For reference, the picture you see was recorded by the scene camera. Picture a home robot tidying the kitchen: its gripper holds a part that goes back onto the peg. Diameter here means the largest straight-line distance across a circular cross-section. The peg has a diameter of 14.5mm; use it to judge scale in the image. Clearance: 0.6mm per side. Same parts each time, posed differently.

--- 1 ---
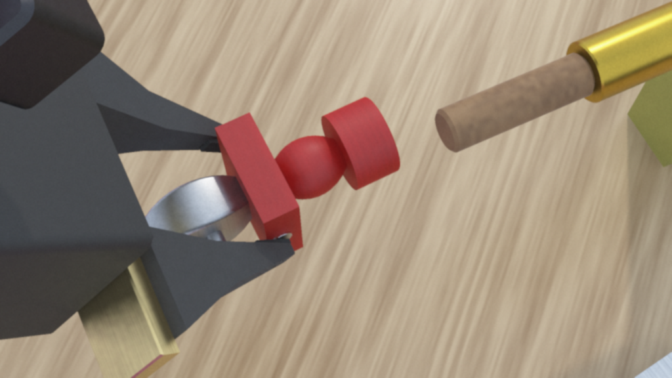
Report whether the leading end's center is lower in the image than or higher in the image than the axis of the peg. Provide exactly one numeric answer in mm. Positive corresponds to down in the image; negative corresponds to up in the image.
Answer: -7.1
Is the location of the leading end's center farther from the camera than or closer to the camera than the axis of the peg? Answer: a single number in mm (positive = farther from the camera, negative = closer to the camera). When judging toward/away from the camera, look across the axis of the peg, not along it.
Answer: 3.2
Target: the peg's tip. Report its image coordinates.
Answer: (444, 132)
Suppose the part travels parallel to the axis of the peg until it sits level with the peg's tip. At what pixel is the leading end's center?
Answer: (432, 112)

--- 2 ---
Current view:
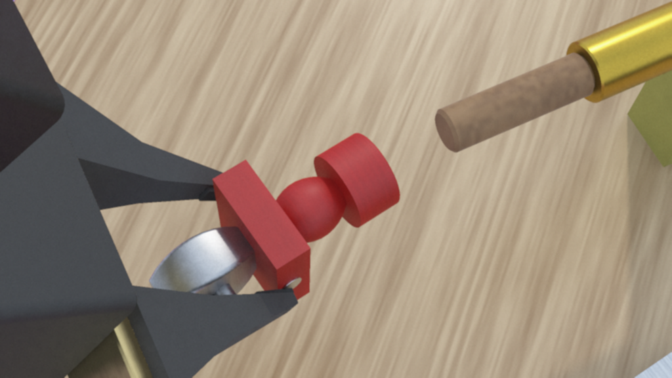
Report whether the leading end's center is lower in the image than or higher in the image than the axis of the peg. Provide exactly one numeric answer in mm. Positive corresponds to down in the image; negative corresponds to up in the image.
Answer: 1.9
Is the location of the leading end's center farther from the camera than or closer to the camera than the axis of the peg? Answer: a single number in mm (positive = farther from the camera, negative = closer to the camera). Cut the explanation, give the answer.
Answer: 1.1
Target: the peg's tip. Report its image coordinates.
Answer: (444, 132)
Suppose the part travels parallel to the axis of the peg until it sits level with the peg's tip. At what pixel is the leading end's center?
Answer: (445, 138)

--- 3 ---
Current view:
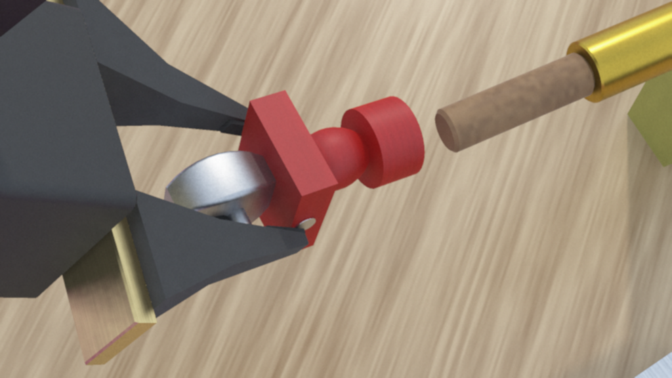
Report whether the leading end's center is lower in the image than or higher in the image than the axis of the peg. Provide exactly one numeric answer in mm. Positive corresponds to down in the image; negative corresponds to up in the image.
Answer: -4.1
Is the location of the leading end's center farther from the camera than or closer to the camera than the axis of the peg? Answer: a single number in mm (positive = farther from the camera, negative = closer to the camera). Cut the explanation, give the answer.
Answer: -1.2
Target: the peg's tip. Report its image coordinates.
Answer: (444, 132)
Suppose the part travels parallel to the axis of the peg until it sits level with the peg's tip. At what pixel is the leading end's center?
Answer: (440, 119)

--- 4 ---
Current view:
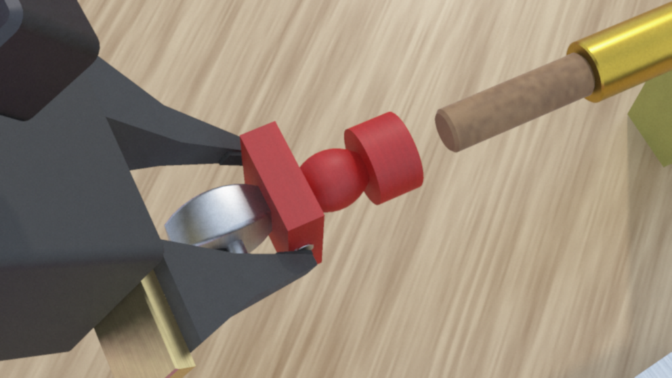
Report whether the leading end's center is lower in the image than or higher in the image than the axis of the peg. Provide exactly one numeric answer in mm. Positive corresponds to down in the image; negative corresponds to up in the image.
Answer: 0.0
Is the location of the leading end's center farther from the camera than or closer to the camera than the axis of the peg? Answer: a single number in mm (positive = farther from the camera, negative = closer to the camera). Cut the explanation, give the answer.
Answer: 0.0
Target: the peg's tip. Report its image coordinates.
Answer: (444, 132)
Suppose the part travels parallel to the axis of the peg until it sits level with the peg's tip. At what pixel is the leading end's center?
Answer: (444, 132)

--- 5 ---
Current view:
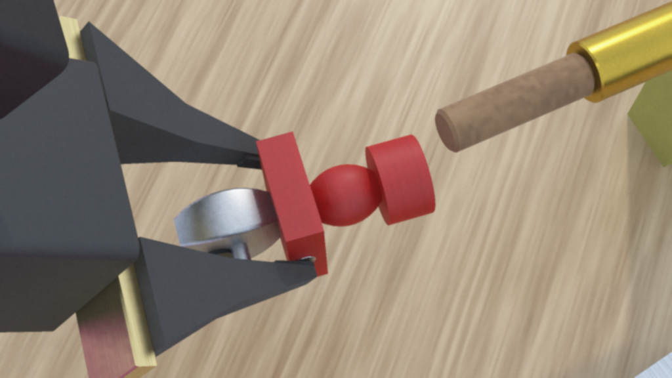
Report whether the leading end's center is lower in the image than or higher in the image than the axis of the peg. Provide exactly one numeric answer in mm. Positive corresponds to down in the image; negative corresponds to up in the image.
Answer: 8.9
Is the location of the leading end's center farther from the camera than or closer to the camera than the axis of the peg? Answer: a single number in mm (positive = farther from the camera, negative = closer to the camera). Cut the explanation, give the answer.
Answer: -0.1
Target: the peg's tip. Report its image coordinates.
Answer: (444, 132)
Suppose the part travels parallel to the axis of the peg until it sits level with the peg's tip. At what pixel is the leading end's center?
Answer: (456, 158)

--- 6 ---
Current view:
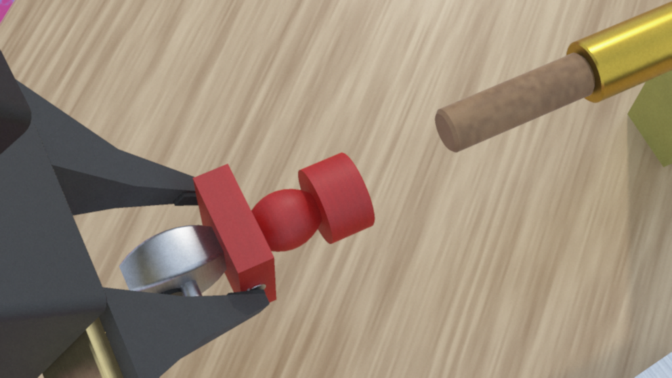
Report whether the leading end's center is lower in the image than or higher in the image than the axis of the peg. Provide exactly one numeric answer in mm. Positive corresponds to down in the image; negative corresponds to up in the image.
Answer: 5.5
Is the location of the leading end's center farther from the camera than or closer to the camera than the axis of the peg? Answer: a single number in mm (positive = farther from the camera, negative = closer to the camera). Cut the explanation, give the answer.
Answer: 10.7
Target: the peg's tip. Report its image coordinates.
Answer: (444, 132)
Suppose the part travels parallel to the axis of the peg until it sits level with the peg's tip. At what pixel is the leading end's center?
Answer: (441, 152)

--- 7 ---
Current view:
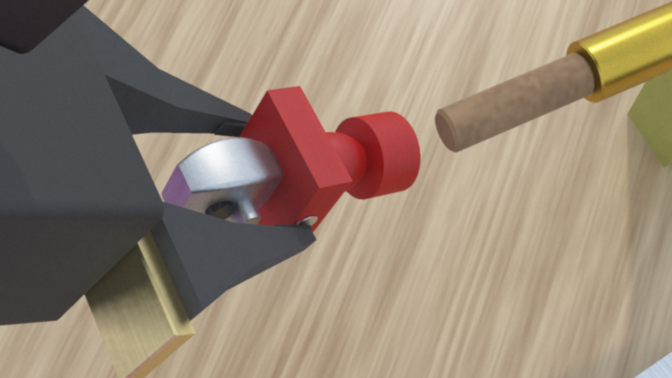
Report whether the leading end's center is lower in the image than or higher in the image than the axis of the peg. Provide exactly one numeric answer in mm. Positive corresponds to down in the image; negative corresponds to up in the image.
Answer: -0.6
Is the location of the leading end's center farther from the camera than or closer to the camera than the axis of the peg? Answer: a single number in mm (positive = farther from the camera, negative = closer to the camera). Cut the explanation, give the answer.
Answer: 2.5
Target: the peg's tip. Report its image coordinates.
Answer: (444, 132)
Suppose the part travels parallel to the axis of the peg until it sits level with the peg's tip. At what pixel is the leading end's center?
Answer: (441, 131)

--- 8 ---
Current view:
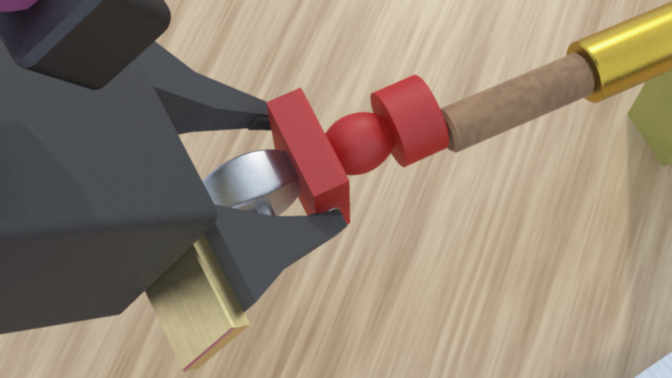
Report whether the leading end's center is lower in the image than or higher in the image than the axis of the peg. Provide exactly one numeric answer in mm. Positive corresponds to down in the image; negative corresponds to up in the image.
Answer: -7.6
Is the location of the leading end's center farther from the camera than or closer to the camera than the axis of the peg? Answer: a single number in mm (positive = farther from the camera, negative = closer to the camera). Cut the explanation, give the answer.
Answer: 1.7
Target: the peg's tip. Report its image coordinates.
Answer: (444, 132)
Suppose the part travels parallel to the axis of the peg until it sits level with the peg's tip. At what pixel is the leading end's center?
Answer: (433, 110)
